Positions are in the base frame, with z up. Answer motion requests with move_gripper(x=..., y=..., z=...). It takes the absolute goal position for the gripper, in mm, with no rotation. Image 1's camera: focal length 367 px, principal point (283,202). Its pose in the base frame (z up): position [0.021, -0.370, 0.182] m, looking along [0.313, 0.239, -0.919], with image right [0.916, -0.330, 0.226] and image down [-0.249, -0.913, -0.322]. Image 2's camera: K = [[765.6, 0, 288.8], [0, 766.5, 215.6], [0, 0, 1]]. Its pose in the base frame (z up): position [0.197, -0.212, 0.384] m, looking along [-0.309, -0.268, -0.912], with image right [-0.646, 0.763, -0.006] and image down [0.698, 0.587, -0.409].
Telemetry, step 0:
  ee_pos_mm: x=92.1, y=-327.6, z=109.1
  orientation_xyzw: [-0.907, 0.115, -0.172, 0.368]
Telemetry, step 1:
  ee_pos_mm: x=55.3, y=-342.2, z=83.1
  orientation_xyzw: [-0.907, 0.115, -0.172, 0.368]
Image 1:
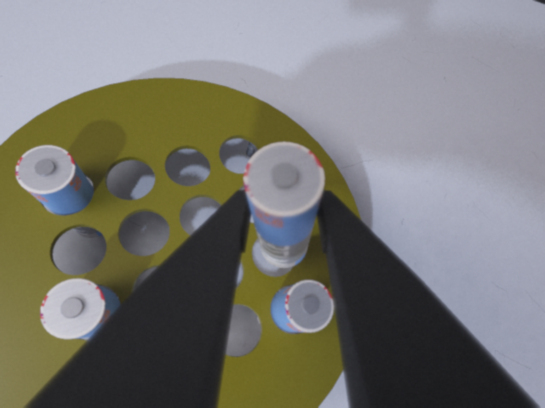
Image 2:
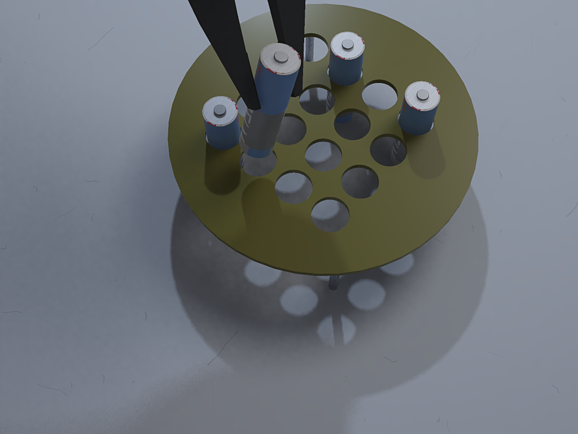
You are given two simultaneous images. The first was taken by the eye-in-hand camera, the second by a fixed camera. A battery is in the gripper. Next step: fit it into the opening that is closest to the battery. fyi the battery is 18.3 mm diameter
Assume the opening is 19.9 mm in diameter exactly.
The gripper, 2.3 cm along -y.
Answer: move_gripper(x=55.3, y=-365.2, z=83.1)
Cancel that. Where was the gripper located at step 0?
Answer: x=92.1, y=-327.6, z=109.1
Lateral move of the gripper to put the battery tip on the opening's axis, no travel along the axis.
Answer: move_gripper(x=55.3, y=-342.2, z=83.1)
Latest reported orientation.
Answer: [-0.907, 0.115, -0.172, 0.368]
